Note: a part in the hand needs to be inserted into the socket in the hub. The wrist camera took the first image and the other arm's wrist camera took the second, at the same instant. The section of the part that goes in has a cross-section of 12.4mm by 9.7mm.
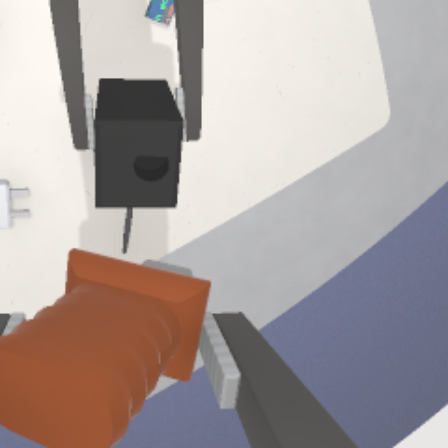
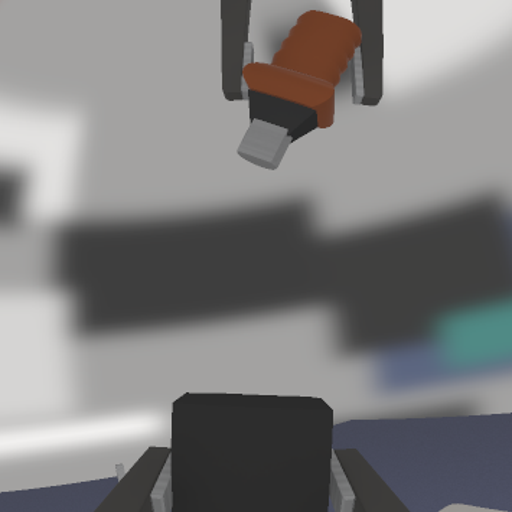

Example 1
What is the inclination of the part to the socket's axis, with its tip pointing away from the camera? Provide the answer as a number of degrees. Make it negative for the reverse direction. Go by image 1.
26
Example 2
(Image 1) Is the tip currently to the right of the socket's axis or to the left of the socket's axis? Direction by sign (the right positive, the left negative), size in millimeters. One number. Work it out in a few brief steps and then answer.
Tip at [167, 277], socket at [151, 165]
Gap along the axis ≈ 63.0 mm
Pushed straight in, it lands at [147, 158]
Its miss has a component of 2.4 px to the left
Scale that way ≈ 2.86 px/mm
Offset = 2.4 / 2.86 = 0.8 mm
Answer: -0.8
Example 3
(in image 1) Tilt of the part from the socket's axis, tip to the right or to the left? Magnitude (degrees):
Right, 19°
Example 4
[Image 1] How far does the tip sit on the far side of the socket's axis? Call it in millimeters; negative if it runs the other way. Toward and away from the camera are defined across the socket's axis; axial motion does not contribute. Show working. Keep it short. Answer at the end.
Image 1: tip at [167, 277], socket at [151, 165]
Image 2: tip at [256, 160], socket at [237, 394]
Let g be the gap along the axis, d the offset away from image 1's camera, and s the offset to the right in image 1
s ≈ -0.8 mm
In image 1 it looks 25.5 mm out along the axis: 0.45 g + 0.9 d + 0.01 s = 25.5
In image 2 it looks 63.0 mm out along the axis: 1.0 g + 0.01 d = 63.0
Solving: g = 63.0 mm, d = -3.2 mm
Answer: -3.2
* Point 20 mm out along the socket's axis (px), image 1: [156, 193]
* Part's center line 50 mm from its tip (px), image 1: [55, 388]
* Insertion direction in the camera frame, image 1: [-0.06, -0.49, 0.87]
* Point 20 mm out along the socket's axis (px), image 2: [242, 310]
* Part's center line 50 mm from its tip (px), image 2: [326, 34]
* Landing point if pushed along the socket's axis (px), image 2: [242, 394]
